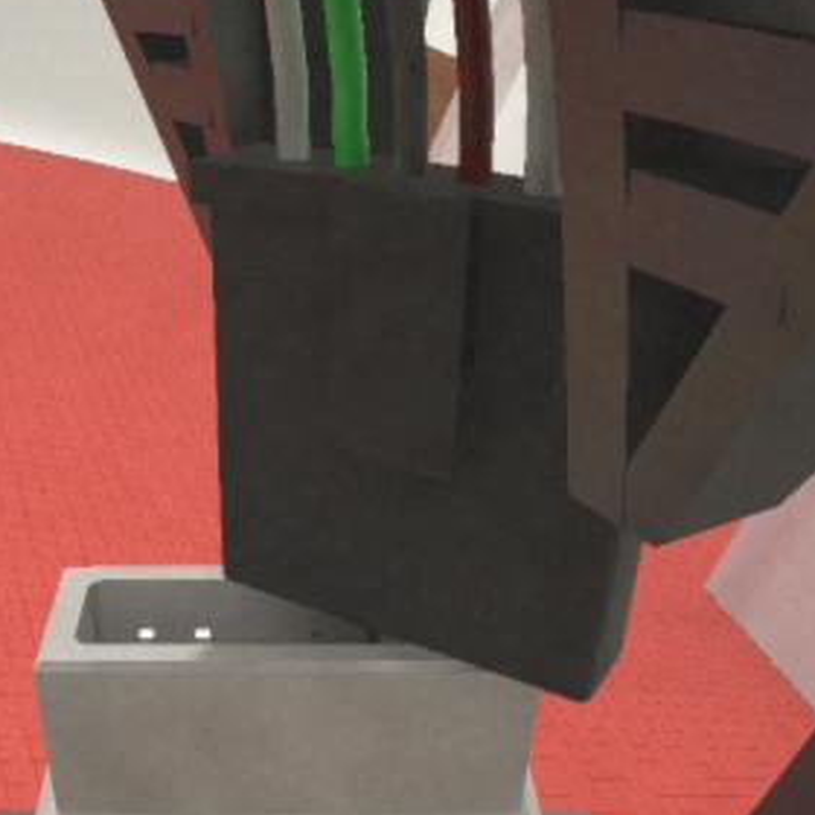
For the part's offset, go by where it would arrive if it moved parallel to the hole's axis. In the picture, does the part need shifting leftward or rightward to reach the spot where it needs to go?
It needs shifting leftward.

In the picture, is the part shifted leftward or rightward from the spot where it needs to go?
It's shifted rightward.

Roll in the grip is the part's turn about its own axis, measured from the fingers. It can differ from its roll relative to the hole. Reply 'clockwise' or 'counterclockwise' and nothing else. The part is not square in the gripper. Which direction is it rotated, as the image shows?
counterclockwise

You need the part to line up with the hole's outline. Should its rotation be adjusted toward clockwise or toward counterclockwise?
It should be adjusted toward counterclockwise.

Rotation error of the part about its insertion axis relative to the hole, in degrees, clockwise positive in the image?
+33

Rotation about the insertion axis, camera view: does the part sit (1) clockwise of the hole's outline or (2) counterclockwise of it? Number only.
1
